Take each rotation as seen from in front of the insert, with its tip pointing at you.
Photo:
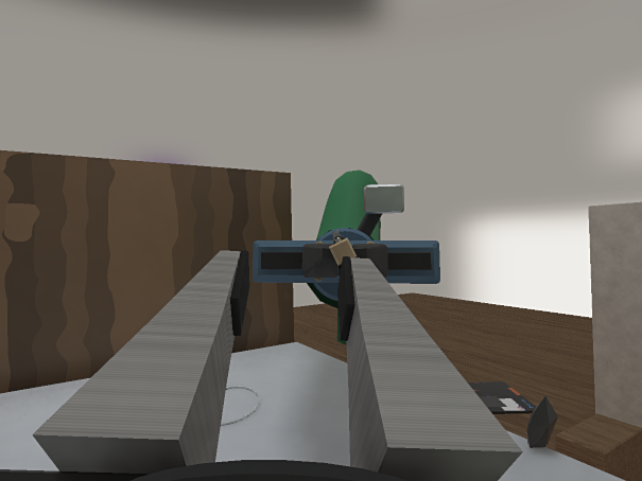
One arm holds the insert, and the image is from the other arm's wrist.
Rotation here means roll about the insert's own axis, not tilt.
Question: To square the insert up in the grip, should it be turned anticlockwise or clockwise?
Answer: clockwise
